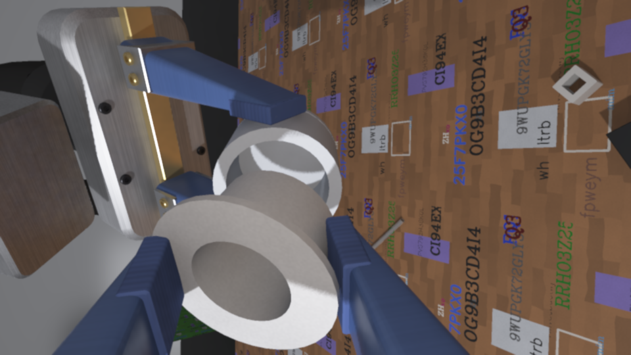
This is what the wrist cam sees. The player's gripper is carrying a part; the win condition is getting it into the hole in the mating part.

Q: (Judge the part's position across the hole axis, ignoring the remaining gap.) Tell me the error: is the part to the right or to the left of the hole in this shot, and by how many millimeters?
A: To the right, 1.6 millimeters
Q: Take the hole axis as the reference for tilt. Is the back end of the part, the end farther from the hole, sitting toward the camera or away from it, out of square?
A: Away from it
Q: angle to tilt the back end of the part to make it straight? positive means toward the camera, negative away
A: +8°
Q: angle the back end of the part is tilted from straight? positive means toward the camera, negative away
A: -8°
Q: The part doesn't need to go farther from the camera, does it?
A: Yes, it does.
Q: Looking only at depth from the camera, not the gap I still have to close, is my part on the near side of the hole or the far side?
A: It's on the near side.
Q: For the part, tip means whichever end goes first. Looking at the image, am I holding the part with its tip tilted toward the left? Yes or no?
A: No
